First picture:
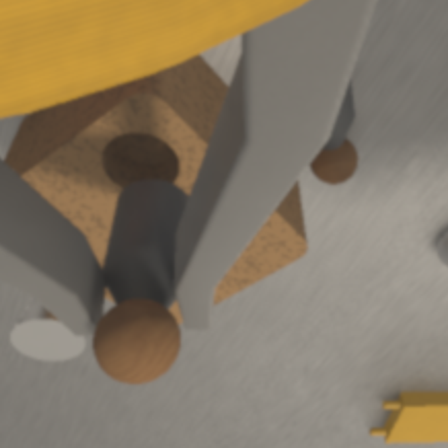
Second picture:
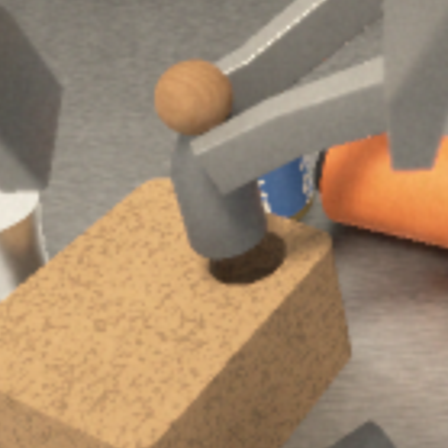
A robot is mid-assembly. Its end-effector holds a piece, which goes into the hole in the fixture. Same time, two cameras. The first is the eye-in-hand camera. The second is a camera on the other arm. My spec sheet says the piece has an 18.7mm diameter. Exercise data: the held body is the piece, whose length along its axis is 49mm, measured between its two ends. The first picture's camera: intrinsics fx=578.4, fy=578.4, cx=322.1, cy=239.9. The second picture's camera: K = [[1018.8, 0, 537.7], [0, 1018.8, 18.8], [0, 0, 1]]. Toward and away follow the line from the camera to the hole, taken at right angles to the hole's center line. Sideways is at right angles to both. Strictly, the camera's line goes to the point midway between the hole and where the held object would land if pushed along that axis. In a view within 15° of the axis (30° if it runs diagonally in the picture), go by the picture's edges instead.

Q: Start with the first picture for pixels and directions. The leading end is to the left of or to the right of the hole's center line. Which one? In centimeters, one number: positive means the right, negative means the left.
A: 0.5

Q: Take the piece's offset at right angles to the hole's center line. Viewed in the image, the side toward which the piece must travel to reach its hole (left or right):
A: Left

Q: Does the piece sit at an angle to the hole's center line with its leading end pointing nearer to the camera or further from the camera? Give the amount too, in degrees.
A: 0°

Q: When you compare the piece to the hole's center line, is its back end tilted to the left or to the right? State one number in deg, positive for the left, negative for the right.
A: 0

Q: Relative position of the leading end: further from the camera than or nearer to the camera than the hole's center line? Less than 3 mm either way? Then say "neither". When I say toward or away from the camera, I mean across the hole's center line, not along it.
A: neither

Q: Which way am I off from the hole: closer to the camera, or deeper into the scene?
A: Deeper into the scene.
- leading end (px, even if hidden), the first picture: [156, 207]
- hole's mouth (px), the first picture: [141, 164]
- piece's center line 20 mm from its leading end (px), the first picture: [148, 266]
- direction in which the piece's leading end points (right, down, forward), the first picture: [-0.11, -0.70, 0.71]
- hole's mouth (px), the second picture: [248, 257]
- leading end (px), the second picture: [228, 232]
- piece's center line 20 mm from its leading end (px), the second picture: [212, 168]
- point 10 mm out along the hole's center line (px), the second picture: [240, 227]
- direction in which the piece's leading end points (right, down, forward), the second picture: [0.03, 0.85, 0.52]
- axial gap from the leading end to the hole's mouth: 1.3 cm
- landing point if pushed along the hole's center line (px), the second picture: [239, 273]
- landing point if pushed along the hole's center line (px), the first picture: [160, 174]

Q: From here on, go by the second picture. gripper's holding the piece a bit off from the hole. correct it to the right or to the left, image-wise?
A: to the right

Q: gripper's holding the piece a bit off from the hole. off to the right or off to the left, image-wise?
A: to the left
